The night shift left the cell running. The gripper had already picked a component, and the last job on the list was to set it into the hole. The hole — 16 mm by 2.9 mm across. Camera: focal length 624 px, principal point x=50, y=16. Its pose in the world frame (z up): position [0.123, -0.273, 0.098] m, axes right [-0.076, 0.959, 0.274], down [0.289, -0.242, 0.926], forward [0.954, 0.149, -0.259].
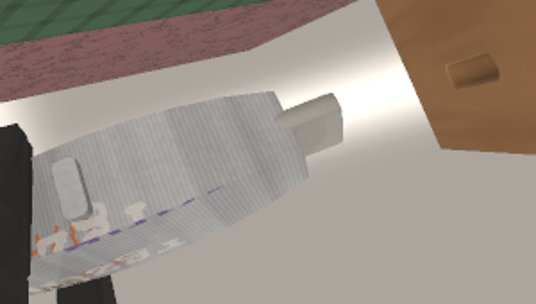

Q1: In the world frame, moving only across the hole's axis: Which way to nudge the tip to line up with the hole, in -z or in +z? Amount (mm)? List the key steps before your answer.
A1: Move down in the image ≈ -1.0 mm, along [-0.01, 0.00, 1.00]
Move away from the camera ≈ -1.5 mm, along [0.93, 0.36, 0.01]
z: -1.0 × 1.0 + -1.5 × 0.01 = -1.0 mm
=> 1.0 mm -z
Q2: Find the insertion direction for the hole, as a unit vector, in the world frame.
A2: [-0.36, 0.93, 0.00]
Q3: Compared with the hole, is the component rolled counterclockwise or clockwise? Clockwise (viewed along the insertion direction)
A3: Counterclockwise
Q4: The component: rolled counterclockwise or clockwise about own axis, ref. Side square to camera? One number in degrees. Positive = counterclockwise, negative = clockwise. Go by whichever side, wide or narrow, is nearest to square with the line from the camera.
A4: 16
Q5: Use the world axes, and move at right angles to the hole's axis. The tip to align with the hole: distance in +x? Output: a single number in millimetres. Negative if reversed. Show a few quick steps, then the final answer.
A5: Move down in the image ≈ -1.0 mm, along [-0.01, 0.00, 1.00]
Move away from the camera ≈ -1.5 mm, along [0.93, 0.36, 0.01]
x: -1.0 × -0.01 + -1.5 × 0.93 = -1.4 mm
=> -1.4
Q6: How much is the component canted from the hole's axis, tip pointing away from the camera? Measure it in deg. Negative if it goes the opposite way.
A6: -1
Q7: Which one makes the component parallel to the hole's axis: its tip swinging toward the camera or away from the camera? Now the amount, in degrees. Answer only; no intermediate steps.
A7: 1 degree away
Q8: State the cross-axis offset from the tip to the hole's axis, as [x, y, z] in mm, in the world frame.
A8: [-1.4, -0.5, -1.0]
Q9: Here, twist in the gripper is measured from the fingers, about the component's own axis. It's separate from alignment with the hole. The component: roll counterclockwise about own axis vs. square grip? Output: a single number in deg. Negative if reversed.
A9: -17
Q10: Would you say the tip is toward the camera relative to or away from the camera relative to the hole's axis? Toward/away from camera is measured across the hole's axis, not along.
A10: Away
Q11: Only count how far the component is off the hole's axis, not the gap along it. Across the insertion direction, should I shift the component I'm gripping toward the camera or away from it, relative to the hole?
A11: I should shift it toward the camera.
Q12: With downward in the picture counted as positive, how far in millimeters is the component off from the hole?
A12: +1.0 mm
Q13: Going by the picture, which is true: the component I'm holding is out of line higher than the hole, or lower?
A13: lower
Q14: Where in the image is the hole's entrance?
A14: x=469, y=71
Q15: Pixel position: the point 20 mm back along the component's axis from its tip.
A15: x=193, y=173
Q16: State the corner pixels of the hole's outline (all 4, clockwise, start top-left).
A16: x=443, y=67, x=488, y=52, x=500, y=77, x=453, y=87
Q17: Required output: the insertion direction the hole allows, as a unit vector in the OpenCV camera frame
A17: [0.92, -0.33, -0.21]
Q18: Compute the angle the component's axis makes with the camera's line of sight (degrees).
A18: 83
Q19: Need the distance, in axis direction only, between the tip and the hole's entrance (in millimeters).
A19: 16.0
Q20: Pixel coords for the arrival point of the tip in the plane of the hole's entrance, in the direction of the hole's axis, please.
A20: x=468, y=80
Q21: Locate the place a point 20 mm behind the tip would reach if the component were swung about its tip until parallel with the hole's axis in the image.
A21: x=188, y=162
